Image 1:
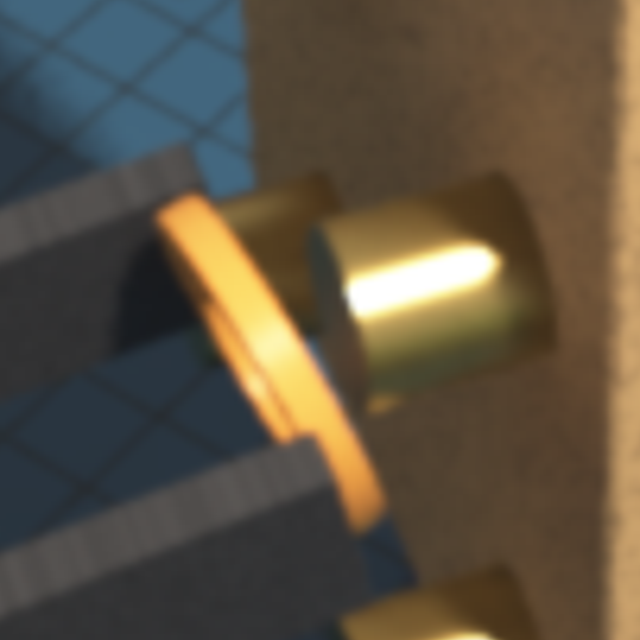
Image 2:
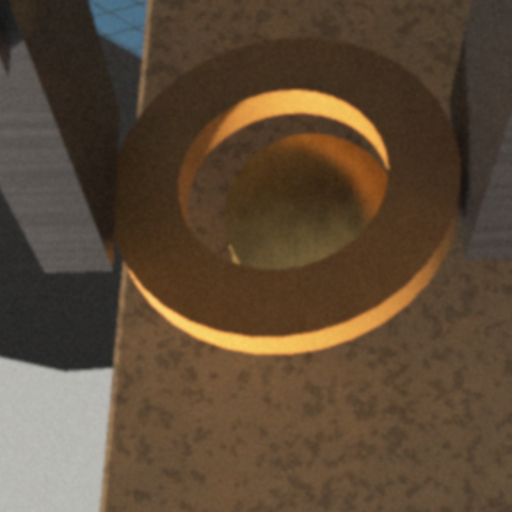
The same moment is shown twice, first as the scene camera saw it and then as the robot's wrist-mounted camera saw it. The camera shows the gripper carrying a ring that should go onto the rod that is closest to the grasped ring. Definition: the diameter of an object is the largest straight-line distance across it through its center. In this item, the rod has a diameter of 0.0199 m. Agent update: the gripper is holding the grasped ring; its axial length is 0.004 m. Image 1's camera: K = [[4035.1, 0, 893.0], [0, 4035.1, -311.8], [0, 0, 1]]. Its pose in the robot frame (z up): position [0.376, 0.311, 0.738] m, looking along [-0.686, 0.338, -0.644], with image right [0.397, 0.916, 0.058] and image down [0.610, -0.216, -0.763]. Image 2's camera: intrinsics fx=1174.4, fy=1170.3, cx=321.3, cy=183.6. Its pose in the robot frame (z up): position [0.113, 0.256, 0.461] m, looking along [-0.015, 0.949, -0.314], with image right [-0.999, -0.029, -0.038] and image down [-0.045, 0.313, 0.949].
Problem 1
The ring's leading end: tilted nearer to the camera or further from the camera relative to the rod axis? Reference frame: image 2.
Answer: Nearer
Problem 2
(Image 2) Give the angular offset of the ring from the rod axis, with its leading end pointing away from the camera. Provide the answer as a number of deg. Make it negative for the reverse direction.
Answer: -14
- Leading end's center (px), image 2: (288, 196)
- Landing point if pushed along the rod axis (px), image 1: (347, 337)
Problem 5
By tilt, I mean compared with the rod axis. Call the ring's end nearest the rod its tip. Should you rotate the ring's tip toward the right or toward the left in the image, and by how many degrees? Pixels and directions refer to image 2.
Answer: Toward the left, 8°
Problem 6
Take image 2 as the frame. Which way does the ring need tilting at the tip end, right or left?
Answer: Left
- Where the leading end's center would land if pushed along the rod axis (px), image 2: (289, 212)
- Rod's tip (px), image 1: (338, 318)
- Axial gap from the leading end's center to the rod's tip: 0.0062 m
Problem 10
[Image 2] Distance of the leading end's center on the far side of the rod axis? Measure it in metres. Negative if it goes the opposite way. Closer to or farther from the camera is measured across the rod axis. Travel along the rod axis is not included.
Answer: 0.0003
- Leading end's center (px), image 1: (288, 354)
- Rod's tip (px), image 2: (312, 214)
